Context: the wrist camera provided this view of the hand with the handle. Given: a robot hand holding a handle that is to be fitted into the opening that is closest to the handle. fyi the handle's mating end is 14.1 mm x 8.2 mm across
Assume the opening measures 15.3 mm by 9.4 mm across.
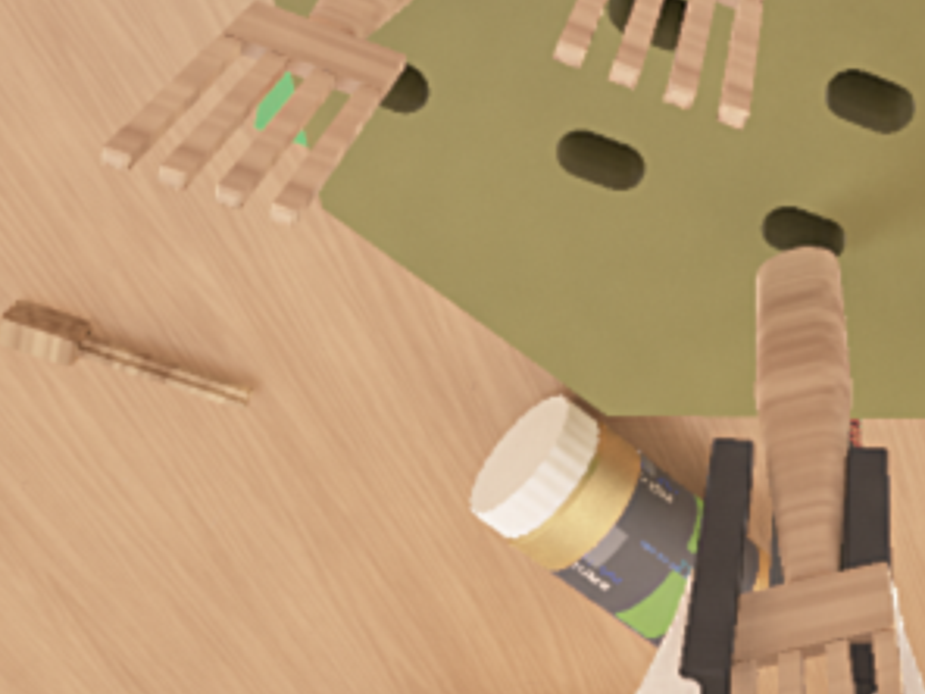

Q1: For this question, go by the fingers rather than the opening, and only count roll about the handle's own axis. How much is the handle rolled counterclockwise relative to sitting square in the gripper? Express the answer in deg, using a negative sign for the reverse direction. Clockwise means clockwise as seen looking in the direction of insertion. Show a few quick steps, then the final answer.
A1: Across its leading end, its midline runs from x=774, y=267 to x=821, y=256
Square in the fingers, that would run from x=773, y=261 to x=822, y=262
So it's rolled about 18° counterclockwise
=> 18
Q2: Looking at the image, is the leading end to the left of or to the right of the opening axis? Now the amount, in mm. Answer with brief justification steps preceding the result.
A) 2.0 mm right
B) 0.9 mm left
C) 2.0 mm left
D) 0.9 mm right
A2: Leading end at x=797, y=261, opening at x=804, y=234
Gap along the axis ≈ 5.4 mm
Pushed straight in, it lands at x=798, y=244
Its miss has a component of 5.1 px left
Scale that way ≈ 5.75 px/mm
Offset = 5.1 / 5.75 = 0.9 mm
=> B
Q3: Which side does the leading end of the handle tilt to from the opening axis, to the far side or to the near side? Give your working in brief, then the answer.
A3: Leading end at x=797, y=261
50 mm back along its center line: x=805, y=445
If it were straight, that would be at x=789, y=462
The difference has a component of 16.9 px to the near side
At about 5.53 px/mm, that's 16.9 / 5.53 = 3.1 mm
Its rear end leans asin(3.1 / 50) = 4° that way, so its leading end points to the far side
=> Far side
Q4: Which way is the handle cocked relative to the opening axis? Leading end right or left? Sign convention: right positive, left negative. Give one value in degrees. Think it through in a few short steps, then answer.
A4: Leading end at x=797, y=261
50 mm back along its center line: x=805, y=445
If it were straight, that would be at x=789, y=462
The difference has a component of 15.6 px right
At about 7.33 px/mm, that's 15.6 / 7.33 = 2.1 mm
Its rear end leans asin(2.1 / 50) = 2° that way, so its leading end points left
=> -2
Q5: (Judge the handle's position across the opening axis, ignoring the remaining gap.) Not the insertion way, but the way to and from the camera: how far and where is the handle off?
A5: 2.1 mm too far from the camera
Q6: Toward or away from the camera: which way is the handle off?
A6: Away from the camera
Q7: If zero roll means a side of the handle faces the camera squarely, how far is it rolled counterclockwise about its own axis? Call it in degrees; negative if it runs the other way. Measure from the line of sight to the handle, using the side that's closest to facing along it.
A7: 13
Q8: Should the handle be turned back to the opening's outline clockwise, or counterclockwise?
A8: clockwise
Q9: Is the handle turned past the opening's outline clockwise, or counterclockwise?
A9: counterclockwise
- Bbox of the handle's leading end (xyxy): [773, 246, 822, 276]
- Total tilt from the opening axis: 4 deg
